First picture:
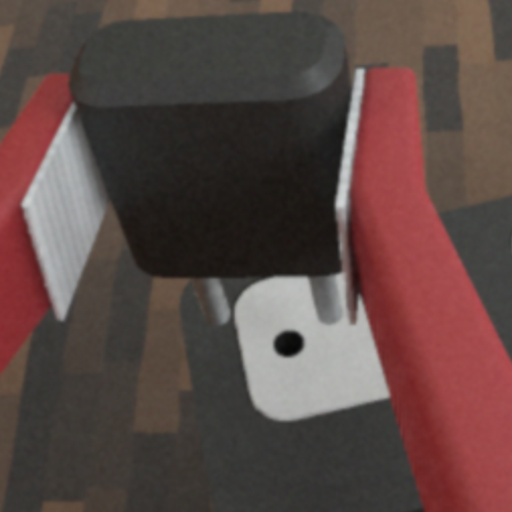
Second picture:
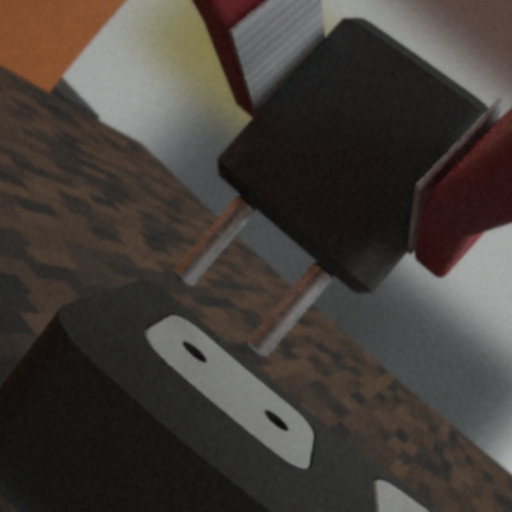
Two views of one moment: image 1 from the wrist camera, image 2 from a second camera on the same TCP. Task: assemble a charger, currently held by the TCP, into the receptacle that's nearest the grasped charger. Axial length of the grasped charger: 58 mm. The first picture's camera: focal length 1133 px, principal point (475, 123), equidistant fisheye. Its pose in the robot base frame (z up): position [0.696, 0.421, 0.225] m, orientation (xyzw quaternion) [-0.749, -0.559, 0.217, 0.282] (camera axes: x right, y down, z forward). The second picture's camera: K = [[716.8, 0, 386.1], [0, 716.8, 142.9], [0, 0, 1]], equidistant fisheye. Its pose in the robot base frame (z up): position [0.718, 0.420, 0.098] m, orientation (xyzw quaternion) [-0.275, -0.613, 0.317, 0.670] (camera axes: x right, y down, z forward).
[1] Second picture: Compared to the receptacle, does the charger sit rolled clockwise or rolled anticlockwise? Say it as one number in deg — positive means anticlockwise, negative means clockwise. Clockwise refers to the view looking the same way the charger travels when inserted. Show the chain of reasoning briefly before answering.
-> Across its tip, its midline runs from (174, 272) to (264, 357)
Matched to the receptacle, that would run from (169, 271) to (267, 356)
So it's rolled about 16° clockwise
So: -16

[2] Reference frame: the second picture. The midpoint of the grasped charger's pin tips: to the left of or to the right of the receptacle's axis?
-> Left

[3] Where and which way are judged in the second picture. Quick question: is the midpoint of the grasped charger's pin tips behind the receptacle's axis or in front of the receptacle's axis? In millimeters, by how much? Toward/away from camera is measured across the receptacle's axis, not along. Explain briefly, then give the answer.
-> The second picture: tip at (217, 314), receptacle at (235, 386)
The first picture: tip at (273, 316), receptacle at (342, 330)
Let g be the gap along the axis, d the offset away from the second picture's camera, and s the offset to the right in the second picture
s ≈ -10.8 mm
In the second picture it looks 7.7 mm out along the axis: 0.96 g + 0.29 d + 0.01 s = 7.7
In the first picture it looks 4.5 mm out along the axis: 0.53 g + 0.85 d + 0.04 s = 4.5
Solving: g = 7.9 mm, d = 0.9 mm
So: Behind, 0.9 mm

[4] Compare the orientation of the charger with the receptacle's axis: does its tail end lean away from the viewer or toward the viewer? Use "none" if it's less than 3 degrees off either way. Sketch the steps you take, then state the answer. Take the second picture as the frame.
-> Tip at (217, 314)
50 mm back along its center line: (397, 103)
If it were straight, that would be at (400, 100)
The difference has a component of 3.4 px away from the viewer
At about 0.88 px/mm, that's 3.4 / 0.88 = 3.9 mm
Its tail end leans asin(3.9 / 50) = 4° that way, so its tip points toward the viewer
So: Away
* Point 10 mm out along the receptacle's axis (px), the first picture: (336, 299)
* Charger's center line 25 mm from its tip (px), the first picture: (245, 216)
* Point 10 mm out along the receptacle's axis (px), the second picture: (270, 346)
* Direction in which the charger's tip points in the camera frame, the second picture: [-0.64, 0.75, -0.17]
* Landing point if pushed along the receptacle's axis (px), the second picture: (190, 346)
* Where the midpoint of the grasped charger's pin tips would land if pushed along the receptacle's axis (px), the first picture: (280, 341)
